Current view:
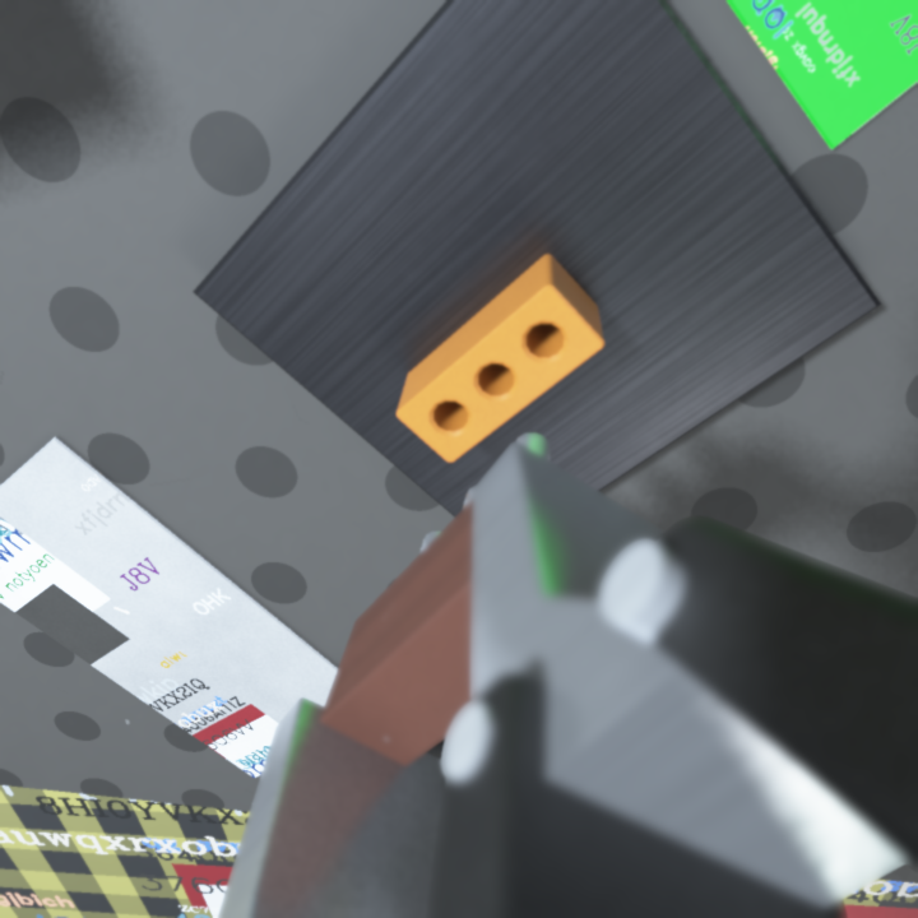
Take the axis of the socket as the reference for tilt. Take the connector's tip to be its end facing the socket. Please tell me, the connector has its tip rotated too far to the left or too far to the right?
Too far to the right.

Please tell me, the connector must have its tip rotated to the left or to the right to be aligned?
To the left.

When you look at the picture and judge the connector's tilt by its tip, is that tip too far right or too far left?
The tip is too far right.

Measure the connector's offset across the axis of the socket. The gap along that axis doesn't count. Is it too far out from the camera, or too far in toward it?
Too far in toward the camera, 1 mm.

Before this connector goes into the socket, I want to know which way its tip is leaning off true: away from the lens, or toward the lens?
Toward the lens

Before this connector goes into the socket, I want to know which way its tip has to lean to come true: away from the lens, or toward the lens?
Away from the lens

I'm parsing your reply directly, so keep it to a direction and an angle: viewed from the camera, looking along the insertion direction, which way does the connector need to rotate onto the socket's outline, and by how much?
clockwise 12°

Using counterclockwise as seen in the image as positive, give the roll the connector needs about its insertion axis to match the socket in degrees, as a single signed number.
-12

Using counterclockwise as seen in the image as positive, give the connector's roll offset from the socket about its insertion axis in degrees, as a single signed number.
12
